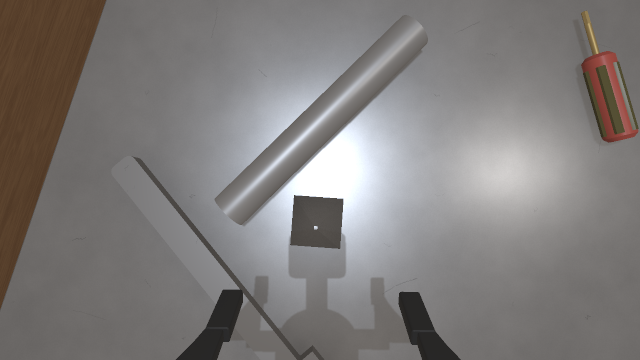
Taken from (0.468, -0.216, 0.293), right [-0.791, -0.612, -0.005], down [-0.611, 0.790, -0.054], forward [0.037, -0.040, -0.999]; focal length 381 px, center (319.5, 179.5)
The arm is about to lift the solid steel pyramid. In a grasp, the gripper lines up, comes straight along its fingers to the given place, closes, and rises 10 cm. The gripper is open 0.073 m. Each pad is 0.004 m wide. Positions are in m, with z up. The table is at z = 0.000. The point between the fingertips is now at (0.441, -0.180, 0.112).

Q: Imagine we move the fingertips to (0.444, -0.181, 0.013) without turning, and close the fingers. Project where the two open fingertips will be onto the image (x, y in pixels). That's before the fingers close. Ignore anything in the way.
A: (268, 258) and (368, 260)

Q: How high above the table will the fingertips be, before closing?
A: 0.013 m

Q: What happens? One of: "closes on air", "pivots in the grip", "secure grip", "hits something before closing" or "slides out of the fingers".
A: closes on air

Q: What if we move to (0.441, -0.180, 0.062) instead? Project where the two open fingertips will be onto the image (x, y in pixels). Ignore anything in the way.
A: (260, 274) and (381, 276)
